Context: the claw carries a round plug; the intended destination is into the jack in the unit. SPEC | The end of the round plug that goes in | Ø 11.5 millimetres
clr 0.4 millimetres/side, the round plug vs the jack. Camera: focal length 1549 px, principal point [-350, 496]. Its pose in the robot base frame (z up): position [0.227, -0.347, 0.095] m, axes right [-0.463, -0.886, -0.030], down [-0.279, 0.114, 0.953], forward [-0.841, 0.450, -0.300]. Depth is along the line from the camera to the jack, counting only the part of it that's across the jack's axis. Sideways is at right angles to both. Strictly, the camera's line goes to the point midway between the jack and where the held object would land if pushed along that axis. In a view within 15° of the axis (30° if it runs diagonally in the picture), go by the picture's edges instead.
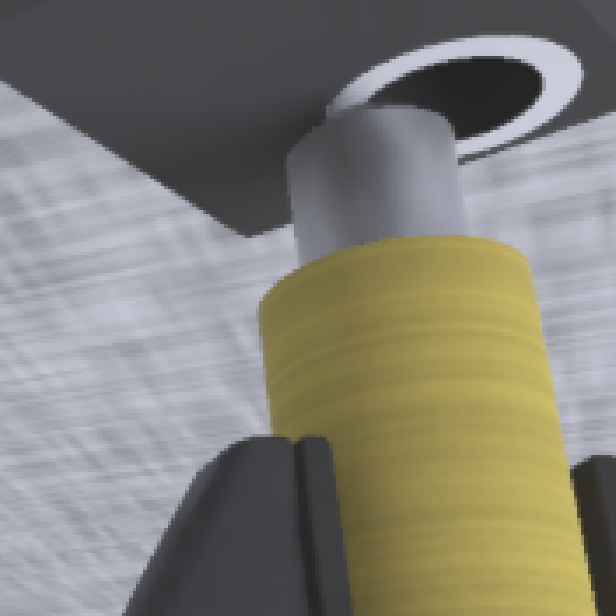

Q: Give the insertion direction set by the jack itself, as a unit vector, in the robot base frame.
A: [0.00, 0.00, -1.00]
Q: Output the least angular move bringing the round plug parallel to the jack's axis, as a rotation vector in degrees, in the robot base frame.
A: [-1, -3, 0]
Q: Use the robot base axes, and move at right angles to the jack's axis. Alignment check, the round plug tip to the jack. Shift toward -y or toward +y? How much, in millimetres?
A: -y, 6 mm
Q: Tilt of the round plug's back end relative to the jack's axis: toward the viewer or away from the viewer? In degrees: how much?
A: Toward, 2.5°
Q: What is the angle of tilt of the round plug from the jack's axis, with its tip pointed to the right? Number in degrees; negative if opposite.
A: -1.3
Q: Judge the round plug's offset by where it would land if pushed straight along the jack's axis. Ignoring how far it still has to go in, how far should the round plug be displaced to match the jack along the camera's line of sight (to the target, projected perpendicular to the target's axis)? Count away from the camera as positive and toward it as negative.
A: -1 mm
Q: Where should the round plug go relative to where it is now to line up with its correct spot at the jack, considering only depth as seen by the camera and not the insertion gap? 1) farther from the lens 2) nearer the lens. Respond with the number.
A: 2
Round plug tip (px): [365, 131]
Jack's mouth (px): [448, 103]
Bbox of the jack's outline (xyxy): [357, 55, 544, 146]
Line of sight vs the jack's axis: 61.1°
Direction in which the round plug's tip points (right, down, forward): [0.03, -0.94, 0.35]
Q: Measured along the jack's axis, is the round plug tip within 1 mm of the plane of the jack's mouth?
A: Yes
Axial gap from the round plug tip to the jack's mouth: 0 mm
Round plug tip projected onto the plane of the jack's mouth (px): [364, 127]
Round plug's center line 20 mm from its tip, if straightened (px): [395, 378]
